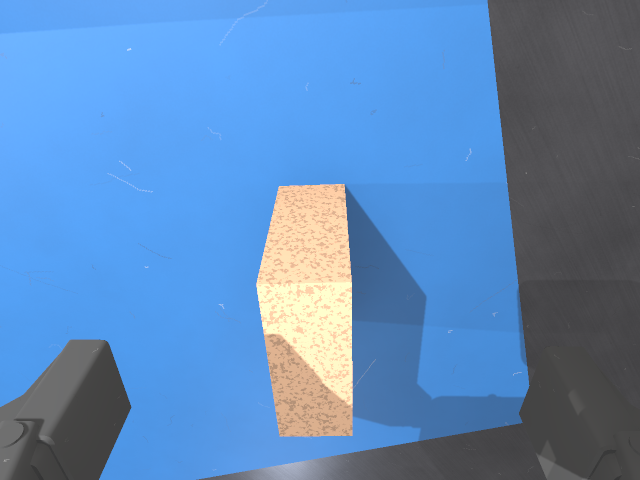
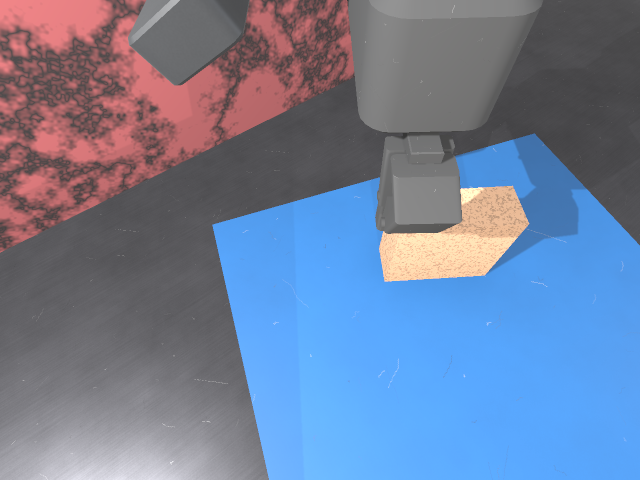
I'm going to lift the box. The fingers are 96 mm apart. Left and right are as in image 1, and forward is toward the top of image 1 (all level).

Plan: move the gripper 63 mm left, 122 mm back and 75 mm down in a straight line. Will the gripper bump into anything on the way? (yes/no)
yes
